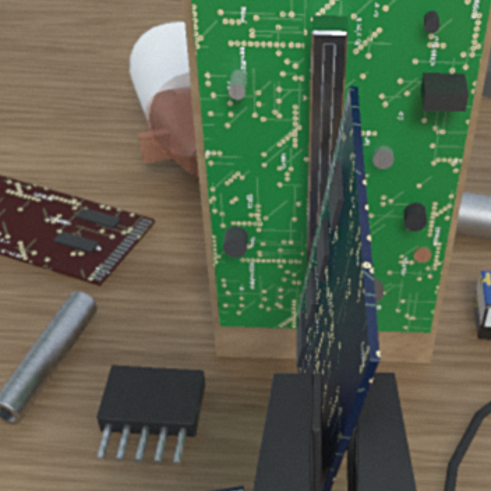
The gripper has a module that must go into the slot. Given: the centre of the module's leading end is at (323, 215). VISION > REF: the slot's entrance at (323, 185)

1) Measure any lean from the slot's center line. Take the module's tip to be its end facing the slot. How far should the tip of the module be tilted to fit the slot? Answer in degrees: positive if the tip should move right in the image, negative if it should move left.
+2°
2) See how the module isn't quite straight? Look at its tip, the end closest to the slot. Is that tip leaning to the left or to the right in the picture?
Left
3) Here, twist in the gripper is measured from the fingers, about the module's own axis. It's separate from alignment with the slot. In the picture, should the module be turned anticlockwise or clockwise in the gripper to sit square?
anticlockwise
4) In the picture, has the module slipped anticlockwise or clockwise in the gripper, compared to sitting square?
clockwise
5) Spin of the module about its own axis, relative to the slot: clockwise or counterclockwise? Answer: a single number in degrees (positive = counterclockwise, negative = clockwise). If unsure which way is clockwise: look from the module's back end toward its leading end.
-8
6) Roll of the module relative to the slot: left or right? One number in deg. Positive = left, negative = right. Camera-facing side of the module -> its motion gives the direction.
-8
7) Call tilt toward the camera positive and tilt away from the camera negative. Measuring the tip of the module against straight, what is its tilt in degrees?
+5°
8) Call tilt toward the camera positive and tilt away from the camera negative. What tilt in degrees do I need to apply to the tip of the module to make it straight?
-5°
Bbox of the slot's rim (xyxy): [316, 49, 334, 290]
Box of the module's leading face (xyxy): [297, 90, 356, 310]
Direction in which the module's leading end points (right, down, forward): [-0.02, -0.83, 0.56]
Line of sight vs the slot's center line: 35°
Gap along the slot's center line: 11 mm
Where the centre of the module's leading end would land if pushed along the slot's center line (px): (324, 185)
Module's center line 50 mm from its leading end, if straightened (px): (319, 388)
